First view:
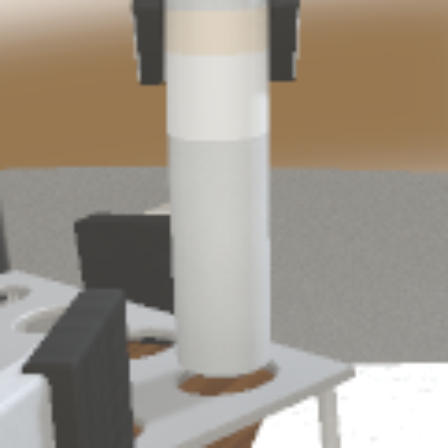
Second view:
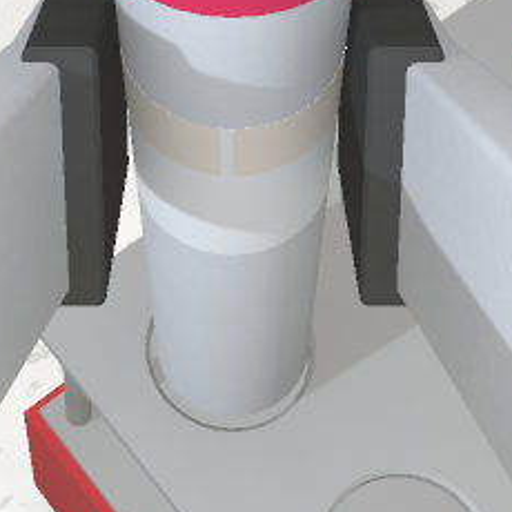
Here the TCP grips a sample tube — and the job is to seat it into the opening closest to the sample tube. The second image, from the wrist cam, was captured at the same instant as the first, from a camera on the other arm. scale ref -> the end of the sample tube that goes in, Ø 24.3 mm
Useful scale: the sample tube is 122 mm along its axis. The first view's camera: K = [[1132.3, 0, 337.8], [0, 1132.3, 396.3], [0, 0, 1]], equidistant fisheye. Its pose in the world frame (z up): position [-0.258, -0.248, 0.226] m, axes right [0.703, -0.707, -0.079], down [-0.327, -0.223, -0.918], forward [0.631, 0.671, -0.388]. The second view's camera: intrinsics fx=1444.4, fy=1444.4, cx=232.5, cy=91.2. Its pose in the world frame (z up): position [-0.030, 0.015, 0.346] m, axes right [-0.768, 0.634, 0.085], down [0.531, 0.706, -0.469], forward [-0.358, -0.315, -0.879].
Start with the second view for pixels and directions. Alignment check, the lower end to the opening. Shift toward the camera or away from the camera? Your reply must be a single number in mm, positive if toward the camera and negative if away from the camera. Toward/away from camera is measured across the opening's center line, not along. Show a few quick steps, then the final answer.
The second view: lower end at (232, 345), opening at (231, 346)
The first view: lower end at (223, 360), opening at (225, 374)
Let g be the gap along the axis, d the offset away from the second view's camera, and s the offset to the right in the second view
s ≈ 0.3 mm
In the second view it looks 0.2 mm out along the axis: 0.32 g + 0.95 d = 0.2
In the first view it looks 3.7 mm out along the axis: 0.93 g - 0.34 d + 0.1 s = 3.7
Solving: g = 3.6 mm, d = -1.0 mm
Answer: -1.0
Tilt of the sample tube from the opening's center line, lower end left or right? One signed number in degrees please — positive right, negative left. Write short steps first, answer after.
Lower end at (232, 345)
50 mm back along its center line: (232, 203)
If it were straight, that would be at (265, 224)
The difference has a component of 37.3 px left
At about 7.67 px/mm, that's 37.3 / 7.67 = 4.9 mm
Its top leans asin(4.9 / 50) = 6° that way, so its lower end points right
Answer: 6
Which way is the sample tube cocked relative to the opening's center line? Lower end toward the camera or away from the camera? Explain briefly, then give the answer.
If it were straight, the sample tube would be seen about 19° from end-on
It's seen about 21° from end-on
Its top leans 21 - 19 = 2° away from the camera, so its lower end points toward the camera
Answer: Toward
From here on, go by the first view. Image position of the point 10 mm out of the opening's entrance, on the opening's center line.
(221, 338)
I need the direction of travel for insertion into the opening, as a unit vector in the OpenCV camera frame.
[0.08, 0.92, 0.39]
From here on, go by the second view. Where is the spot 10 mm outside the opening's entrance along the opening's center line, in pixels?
(236, 326)
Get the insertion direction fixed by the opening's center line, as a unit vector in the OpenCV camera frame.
[-0.09, 0.47, 0.88]
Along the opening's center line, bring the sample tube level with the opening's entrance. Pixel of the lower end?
(231, 352)
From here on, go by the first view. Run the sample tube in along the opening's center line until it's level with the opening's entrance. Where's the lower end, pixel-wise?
(225, 373)
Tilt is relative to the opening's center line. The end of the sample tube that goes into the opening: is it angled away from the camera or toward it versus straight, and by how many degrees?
Away from the camera, 4°
